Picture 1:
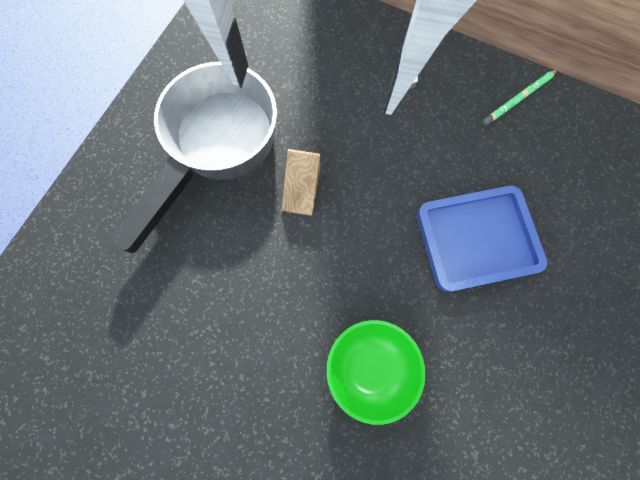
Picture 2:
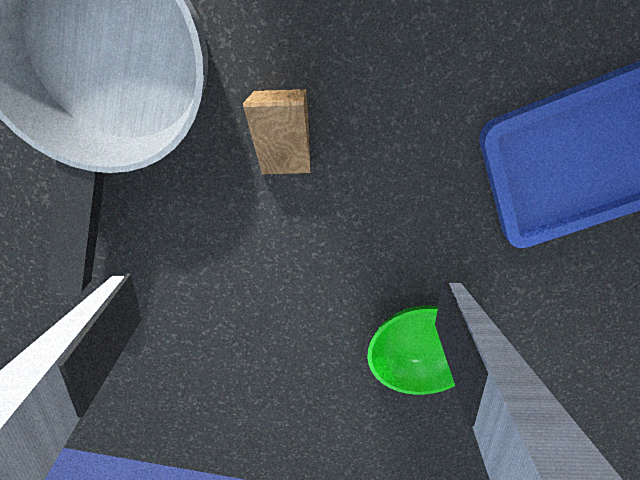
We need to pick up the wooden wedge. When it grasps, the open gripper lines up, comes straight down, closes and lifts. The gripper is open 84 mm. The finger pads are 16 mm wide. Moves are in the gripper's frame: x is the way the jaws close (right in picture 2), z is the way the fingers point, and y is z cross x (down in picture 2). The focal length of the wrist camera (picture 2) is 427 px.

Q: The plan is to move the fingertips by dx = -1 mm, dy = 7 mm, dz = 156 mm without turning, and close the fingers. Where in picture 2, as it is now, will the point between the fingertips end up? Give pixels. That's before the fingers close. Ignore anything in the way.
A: (306, 155)

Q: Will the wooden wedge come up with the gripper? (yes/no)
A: no
